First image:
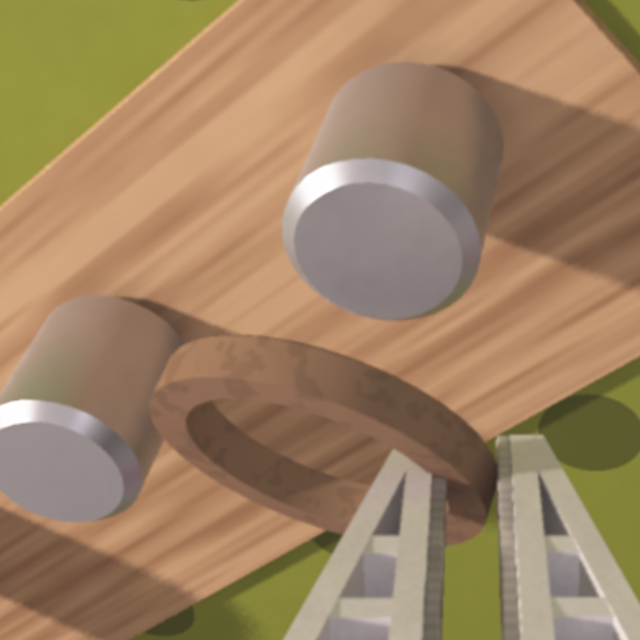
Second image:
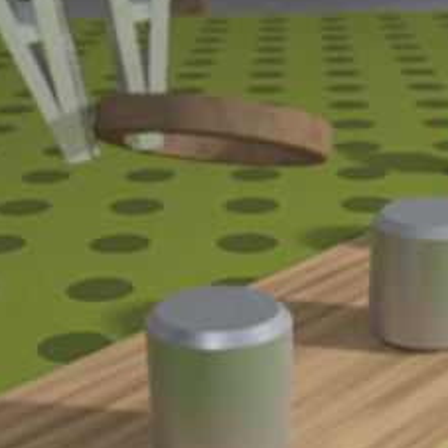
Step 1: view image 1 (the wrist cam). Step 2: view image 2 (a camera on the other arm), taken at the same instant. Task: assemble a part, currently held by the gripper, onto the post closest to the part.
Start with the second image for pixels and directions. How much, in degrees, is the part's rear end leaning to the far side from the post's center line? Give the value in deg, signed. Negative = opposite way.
21

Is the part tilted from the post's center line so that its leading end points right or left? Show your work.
Leading end at (211, 149)
10 mm back along its center line: (217, 84)
If it were straight, that would be at (209, 83)
The difference has a component of 8.3 px right
At about 6.45 px/mm, that's 8.3 / 6.45 = 1.3 mm
Its rear end leans asin(1.3 / 10) = 7° that way, so its leading end points left
So: left

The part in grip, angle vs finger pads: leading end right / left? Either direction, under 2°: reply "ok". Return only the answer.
left

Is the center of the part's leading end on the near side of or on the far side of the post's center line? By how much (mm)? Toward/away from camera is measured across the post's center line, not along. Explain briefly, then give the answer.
The second image: leading end at (211, 149), post at (217, 307)
The first image: leading end at (332, 426), post at (377, 253)
Let g be the gap along the axis, d the offset away from the second image's camera, and s the offset to the right in the second image
s ≈ -0.4 mm
In the second image it looks 24.8 mm out along the axis: 0.93 g + 0.37 d = 24.8
In the first image it looks 19.1 mm out along the axis: 0.63 g + 0.76 d + 0.15 s = 19.1
Solving: g = 24.8 mm, d = 4.6 mm
So: 4.6 mm to the far side
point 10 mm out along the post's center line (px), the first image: (360, 306)
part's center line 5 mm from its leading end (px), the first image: (316, 469)
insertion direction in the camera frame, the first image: [0.12, -0.56, 0.82]
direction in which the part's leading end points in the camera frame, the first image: [0.28, -0.79, 0.55]
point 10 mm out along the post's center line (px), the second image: (216, 249)
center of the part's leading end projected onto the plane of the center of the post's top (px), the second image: (215, 298)
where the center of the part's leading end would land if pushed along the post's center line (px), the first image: (378, 281)

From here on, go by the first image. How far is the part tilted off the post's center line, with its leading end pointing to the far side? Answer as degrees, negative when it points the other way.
-22
